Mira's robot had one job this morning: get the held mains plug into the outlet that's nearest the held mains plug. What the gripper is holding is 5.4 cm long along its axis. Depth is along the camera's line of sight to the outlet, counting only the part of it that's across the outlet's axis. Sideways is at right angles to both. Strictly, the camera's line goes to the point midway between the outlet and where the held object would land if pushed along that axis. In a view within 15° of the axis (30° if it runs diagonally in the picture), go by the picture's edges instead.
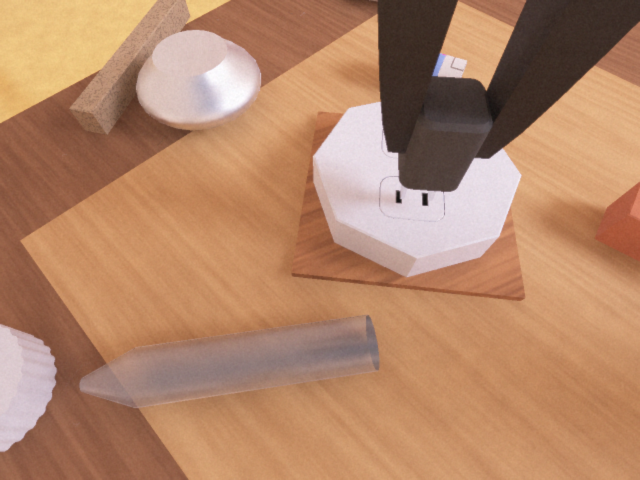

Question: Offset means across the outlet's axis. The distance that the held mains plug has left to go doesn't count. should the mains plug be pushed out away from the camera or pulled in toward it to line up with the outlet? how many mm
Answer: pushed out away from the camera, 4 mm
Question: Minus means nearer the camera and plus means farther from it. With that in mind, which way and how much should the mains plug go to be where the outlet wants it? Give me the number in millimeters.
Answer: +4 mm
